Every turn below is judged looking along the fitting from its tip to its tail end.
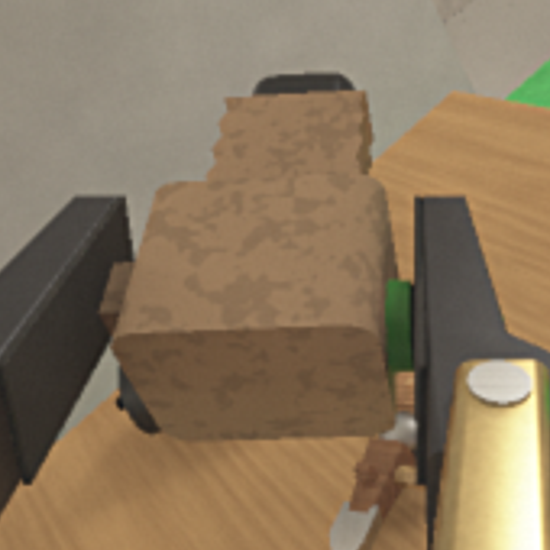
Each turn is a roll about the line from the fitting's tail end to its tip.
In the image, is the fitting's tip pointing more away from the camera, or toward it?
away
